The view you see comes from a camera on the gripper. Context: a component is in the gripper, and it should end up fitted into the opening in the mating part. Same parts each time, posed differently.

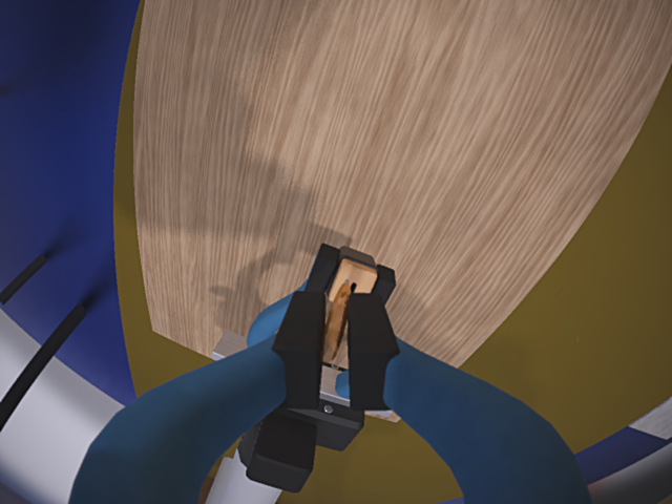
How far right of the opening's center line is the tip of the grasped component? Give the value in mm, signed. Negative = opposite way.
-2.7

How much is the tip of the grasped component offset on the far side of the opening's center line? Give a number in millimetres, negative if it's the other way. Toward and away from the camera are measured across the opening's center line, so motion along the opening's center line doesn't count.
-7.4

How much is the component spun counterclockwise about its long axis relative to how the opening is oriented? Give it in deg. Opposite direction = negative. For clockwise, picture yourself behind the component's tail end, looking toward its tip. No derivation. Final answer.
-3

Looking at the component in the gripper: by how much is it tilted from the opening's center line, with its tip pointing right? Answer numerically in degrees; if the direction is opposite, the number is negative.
+4

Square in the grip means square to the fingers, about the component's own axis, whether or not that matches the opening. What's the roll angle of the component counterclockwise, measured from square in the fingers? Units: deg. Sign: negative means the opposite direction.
-23

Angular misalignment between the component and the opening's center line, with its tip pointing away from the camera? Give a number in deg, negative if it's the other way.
+2

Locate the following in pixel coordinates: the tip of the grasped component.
[345, 284]

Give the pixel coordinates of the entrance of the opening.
[352, 287]

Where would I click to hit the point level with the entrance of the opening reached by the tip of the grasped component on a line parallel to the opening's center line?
[345, 271]

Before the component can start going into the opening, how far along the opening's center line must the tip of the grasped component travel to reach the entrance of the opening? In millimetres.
17.5 mm

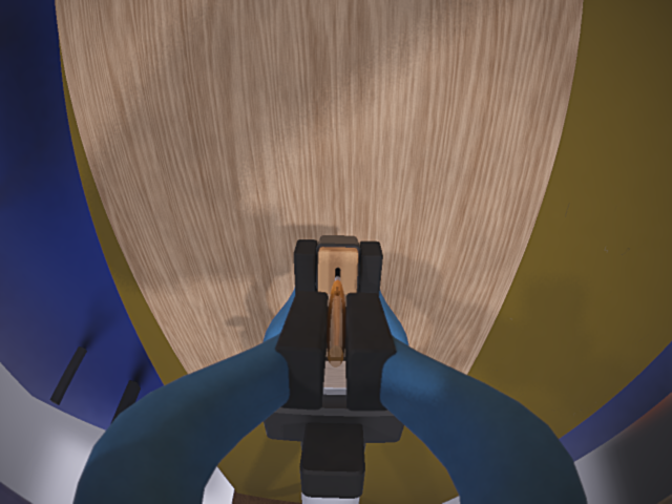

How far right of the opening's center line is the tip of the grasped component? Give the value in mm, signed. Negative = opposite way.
0.0

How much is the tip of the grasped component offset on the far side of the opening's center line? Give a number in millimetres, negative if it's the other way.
0.0

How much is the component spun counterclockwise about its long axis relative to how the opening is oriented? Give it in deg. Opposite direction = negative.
0

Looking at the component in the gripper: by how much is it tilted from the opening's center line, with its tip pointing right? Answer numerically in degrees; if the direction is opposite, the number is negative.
0

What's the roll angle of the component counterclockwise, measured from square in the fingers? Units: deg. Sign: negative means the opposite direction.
0

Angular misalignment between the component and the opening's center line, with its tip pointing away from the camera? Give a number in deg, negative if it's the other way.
0

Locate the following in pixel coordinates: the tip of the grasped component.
[337, 282]

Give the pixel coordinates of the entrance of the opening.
[337, 273]

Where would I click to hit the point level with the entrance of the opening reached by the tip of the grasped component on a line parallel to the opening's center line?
[337, 273]

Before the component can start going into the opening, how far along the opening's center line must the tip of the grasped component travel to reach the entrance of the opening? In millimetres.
11.5 mm

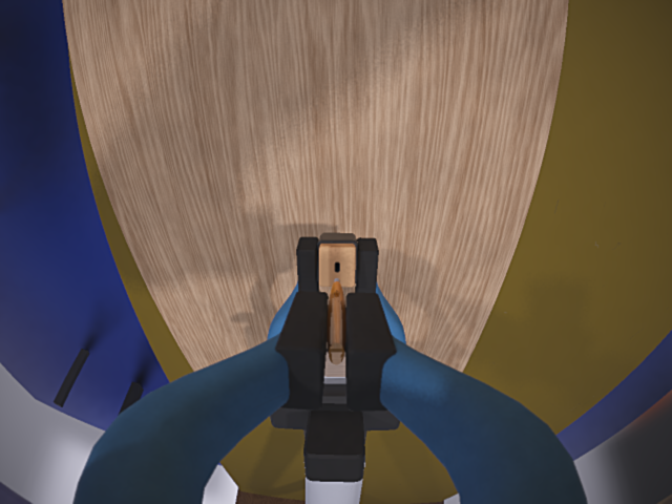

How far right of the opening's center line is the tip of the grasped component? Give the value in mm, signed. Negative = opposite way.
+0.1

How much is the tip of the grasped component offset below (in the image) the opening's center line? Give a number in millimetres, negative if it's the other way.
0.0

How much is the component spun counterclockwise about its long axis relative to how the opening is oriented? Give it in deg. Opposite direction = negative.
-1

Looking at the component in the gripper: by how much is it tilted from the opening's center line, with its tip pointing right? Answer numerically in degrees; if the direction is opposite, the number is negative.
0

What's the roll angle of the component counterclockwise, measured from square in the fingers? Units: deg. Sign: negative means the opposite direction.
0

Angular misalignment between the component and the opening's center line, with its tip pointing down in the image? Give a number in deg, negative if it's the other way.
+1

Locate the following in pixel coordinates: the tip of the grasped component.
[336, 283]

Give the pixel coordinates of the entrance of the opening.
[337, 267]

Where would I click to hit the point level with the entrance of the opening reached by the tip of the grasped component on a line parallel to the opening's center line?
[337, 267]

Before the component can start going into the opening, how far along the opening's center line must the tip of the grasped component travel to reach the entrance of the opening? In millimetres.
Can't tell exactly from nearly end-on: roughly 14 to 29 mm. A side view would settle it.

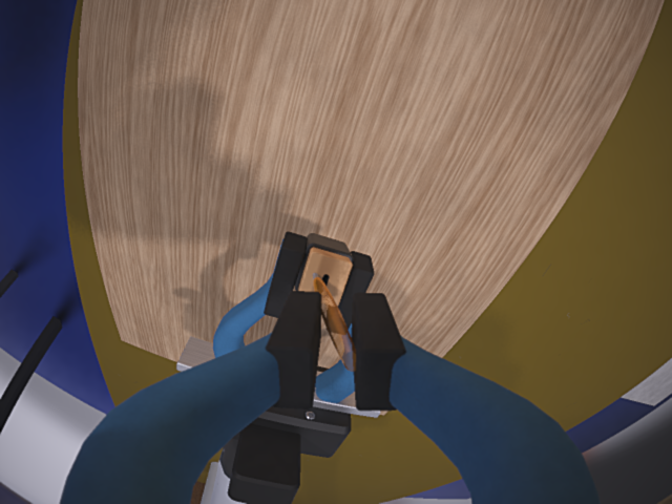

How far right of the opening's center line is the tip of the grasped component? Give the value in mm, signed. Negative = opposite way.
-3.2

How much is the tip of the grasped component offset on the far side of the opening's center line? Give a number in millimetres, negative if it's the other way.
-1.5

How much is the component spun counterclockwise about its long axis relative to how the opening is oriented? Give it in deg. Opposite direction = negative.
+31

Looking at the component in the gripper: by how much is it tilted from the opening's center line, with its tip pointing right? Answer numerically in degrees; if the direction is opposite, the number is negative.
-6

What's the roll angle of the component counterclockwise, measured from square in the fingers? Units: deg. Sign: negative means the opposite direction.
+14

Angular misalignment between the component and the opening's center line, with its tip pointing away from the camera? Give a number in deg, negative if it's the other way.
-3

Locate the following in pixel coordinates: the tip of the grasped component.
[315, 277]

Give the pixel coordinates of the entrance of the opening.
[325, 280]

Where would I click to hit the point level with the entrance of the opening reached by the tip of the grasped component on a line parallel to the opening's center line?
[315, 277]

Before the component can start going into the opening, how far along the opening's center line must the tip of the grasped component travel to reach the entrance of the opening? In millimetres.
0.3 mm
